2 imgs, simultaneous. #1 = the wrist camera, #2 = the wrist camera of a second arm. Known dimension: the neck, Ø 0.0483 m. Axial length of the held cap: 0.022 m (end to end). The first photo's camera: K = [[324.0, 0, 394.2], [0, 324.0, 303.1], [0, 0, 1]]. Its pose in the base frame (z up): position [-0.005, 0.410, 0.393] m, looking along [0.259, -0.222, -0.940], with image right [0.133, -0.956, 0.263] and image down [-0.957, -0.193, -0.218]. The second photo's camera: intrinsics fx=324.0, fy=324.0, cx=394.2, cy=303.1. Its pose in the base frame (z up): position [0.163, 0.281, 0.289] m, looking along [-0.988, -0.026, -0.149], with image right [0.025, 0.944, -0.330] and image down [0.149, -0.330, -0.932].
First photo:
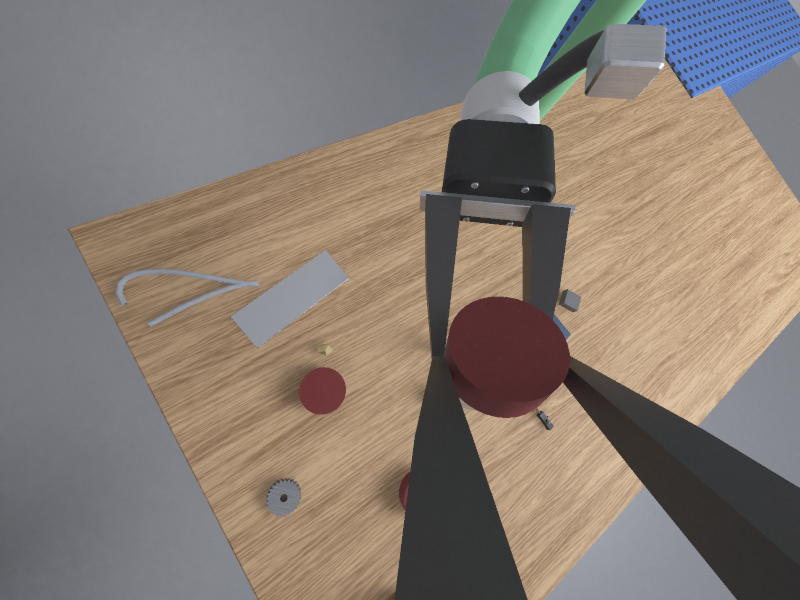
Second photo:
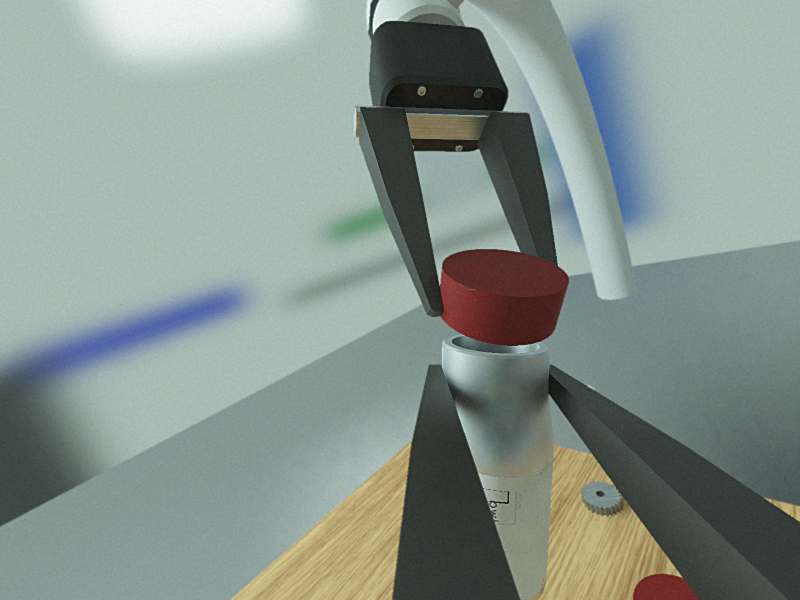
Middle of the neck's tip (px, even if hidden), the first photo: [489, 365]
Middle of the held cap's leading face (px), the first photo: [496, 364]
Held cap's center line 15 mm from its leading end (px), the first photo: [503, 350]
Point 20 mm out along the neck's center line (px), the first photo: [498, 364]
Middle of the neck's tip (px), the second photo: [493, 343]
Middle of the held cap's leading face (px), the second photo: [494, 312]
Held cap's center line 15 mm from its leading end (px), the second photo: [499, 283]
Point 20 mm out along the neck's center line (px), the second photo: [495, 300]
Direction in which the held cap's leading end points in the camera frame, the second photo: [-0.01, 0.88, 0.48]
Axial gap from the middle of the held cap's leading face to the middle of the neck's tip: 14.4 mm
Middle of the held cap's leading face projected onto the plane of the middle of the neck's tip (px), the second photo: [493, 343]
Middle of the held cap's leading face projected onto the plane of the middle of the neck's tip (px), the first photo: [490, 365]
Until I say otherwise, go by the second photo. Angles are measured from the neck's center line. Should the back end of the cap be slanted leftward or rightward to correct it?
It should be slanted leftward.
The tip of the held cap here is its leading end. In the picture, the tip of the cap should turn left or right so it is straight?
right
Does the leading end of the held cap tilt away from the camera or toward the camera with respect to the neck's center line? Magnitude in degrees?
Away, 22 deg
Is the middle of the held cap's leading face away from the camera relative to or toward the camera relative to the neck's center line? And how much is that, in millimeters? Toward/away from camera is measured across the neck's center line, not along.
Toward, 0.2 mm
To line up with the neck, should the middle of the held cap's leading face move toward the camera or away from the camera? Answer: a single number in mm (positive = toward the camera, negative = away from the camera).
-0.2
